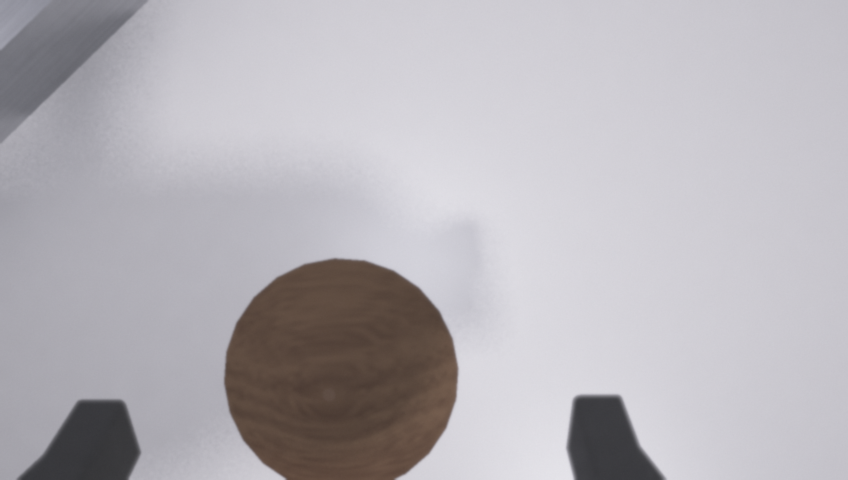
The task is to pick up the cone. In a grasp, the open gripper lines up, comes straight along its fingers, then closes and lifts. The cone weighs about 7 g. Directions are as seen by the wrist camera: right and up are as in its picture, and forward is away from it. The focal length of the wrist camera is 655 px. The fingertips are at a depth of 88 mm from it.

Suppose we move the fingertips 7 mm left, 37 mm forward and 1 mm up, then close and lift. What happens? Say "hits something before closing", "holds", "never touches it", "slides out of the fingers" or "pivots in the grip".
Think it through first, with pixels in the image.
Open fingertips: (186, 365) and (491, 362)
Their height above the table: 13 mm
Way in: clear.
The fingers overlap it by 7 mm from their tips.
They meet a corner or a slope.
That's too steep for friction to hold.
Answer: slides out of the fingers

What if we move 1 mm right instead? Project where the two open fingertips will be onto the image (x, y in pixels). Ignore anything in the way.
(142, 426) and (576, 422)

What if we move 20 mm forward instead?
(188, 391) and (541, 388)

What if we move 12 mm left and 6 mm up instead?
(41, 381) and (475, 377)

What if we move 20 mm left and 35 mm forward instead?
(107, 373) and (417, 370)

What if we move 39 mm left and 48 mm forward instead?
(49, 360) and (330, 357)
